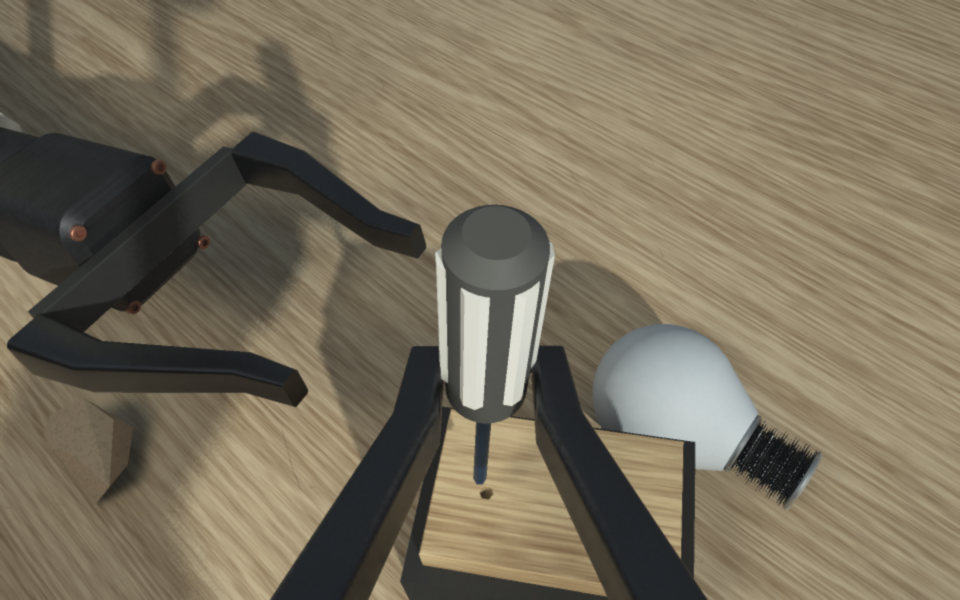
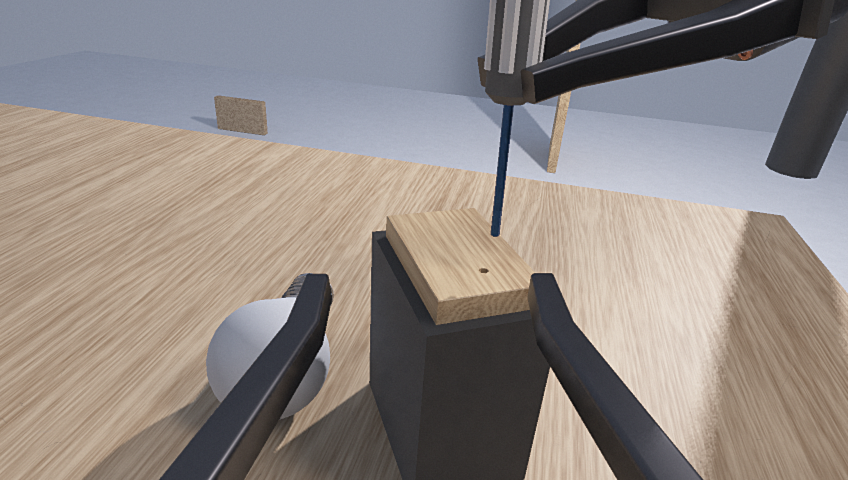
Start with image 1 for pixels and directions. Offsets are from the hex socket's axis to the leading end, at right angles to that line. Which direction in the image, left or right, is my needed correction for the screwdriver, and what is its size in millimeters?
Right, 1 mm
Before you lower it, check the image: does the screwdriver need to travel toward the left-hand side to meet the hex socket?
No
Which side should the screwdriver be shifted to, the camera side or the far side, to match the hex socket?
The far side, 2 mm.
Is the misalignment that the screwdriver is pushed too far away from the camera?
No
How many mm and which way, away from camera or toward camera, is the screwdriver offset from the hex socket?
2 mm toward the camera.
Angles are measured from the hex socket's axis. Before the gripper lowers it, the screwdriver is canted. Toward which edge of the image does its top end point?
Right
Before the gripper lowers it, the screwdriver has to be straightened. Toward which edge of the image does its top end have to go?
Left
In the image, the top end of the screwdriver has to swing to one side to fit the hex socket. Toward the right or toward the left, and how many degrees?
Toward the left, 4°
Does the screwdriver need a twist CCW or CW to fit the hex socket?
It needs a 10° twist CW.
